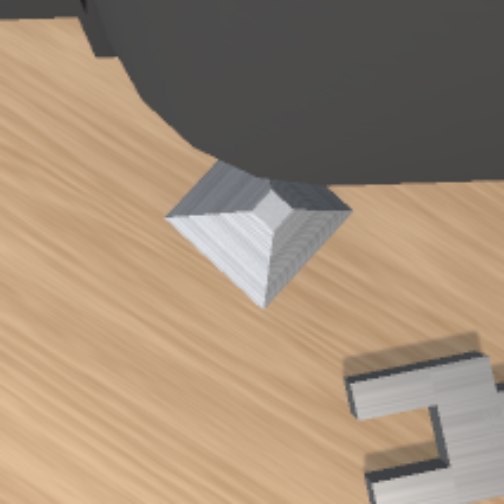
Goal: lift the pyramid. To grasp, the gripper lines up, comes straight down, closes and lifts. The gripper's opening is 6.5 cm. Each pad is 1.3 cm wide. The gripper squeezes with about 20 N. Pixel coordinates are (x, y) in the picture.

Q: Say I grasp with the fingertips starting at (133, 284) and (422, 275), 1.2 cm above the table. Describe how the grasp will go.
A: It slips out of the fingers as they lift.
